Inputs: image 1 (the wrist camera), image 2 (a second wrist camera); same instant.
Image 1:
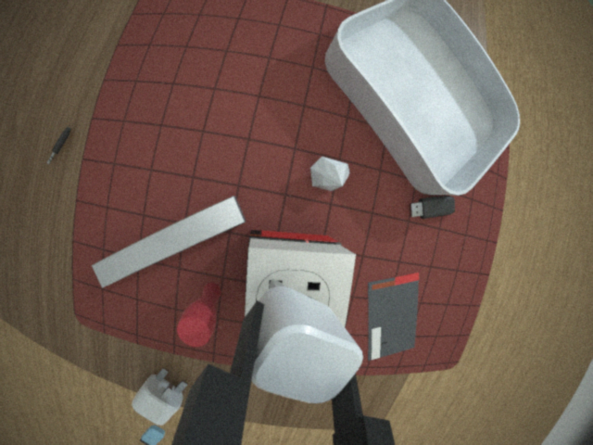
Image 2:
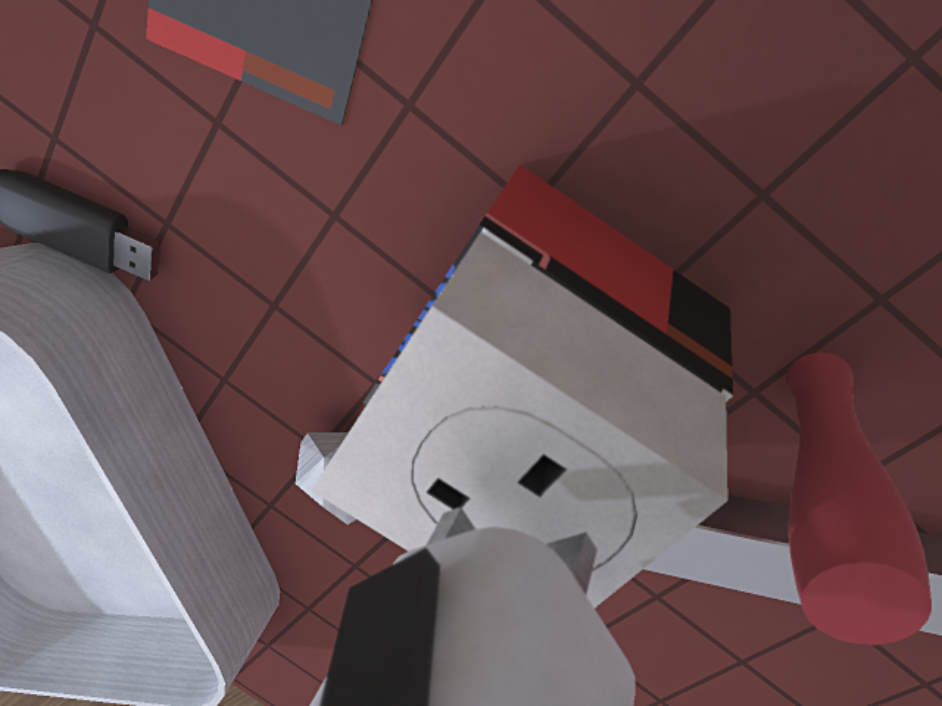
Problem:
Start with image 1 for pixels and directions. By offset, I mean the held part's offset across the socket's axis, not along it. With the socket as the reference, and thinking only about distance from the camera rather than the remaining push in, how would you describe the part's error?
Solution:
Closer to the camera than the target

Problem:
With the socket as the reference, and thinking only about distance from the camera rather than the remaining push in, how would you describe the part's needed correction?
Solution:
Further from the camera

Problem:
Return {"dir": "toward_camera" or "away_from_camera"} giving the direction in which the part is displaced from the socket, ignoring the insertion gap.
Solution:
{"dir": "toward_camera"}

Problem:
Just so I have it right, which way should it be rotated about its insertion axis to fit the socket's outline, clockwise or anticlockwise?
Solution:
Anticlockwise

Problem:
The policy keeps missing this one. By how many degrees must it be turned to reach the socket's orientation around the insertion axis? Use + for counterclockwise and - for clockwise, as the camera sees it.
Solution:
26°

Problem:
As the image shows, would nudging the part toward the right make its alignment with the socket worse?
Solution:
No

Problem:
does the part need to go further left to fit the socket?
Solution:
no

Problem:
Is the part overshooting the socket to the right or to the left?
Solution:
left

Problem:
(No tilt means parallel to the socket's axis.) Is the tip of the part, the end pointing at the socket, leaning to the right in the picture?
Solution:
No

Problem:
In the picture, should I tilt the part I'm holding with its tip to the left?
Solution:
No

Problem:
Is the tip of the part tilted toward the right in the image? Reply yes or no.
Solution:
no

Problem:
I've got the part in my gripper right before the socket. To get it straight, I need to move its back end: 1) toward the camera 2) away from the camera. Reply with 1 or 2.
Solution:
1

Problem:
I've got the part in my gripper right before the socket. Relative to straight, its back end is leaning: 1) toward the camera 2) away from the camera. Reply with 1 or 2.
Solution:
2

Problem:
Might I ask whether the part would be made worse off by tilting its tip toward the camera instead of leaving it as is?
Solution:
Yes
